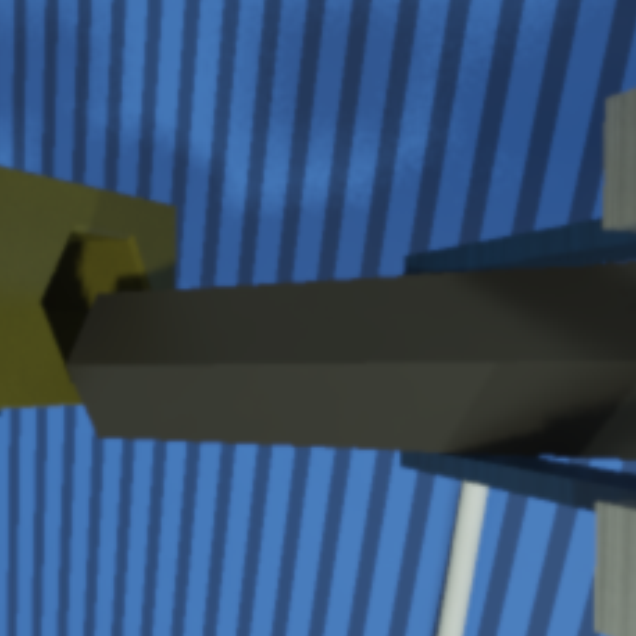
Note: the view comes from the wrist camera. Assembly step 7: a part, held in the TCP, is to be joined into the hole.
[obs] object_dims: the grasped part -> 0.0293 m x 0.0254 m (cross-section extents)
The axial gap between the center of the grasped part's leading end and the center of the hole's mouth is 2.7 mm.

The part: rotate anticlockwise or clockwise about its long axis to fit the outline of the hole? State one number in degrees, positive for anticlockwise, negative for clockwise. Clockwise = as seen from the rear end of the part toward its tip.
0
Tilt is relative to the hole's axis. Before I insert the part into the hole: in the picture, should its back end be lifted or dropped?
Dropped
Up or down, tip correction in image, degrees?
Up 2°
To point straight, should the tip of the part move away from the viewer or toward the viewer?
toward
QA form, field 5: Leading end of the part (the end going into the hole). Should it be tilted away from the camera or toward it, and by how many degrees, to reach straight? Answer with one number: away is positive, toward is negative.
-4°
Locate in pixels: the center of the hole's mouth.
(103, 306)
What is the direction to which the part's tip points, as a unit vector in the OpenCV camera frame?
[-0.85, 0.00, 0.52]
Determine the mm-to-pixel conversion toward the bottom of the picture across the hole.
5.5
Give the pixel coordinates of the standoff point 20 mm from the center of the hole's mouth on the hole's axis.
(194, 305)
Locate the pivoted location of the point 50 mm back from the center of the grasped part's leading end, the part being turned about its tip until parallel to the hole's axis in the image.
(368, 372)
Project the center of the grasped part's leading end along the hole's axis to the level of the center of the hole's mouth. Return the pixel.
(110, 365)
